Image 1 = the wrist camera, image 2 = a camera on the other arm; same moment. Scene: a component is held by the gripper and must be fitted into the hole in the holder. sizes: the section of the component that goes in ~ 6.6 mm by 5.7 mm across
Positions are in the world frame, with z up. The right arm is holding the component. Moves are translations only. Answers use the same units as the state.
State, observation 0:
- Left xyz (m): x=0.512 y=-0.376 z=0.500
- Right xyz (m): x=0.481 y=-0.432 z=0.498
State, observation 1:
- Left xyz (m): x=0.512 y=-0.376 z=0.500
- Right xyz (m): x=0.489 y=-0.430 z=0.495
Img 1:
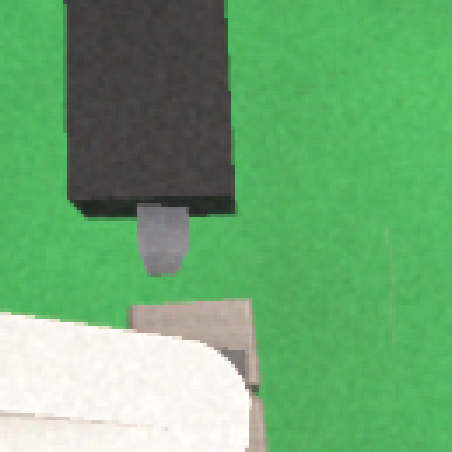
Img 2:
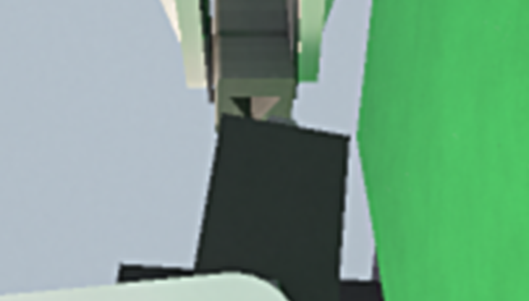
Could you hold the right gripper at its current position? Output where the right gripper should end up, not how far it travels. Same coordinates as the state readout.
x=0.489 y=-0.430 z=0.495
